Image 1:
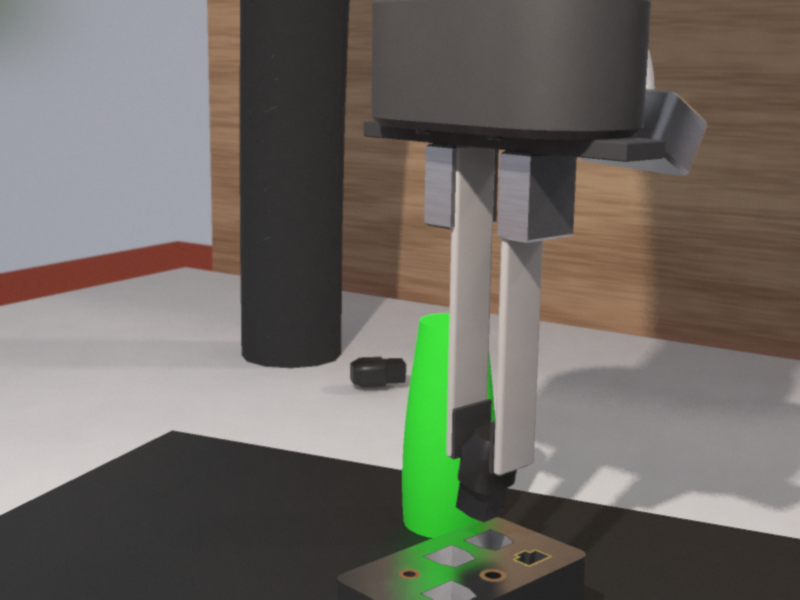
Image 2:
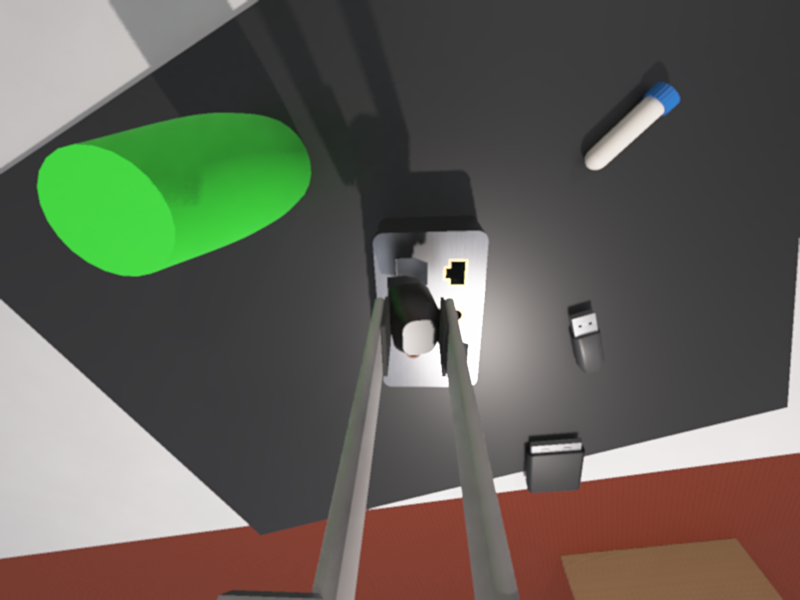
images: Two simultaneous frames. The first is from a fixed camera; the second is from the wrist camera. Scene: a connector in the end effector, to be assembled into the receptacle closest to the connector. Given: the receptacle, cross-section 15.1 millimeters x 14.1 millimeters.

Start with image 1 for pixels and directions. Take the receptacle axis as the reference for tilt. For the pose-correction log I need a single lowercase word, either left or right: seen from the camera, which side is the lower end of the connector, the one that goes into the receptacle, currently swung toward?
left

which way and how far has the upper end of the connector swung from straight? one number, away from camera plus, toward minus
-9°

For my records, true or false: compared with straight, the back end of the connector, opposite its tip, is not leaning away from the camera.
True

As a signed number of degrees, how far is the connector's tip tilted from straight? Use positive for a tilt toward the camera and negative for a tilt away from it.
-9°

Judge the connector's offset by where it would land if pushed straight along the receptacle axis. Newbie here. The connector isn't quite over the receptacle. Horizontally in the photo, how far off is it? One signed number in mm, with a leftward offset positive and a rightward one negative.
+4.2 mm

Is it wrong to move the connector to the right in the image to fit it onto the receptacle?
No

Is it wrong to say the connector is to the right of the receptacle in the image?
Yes
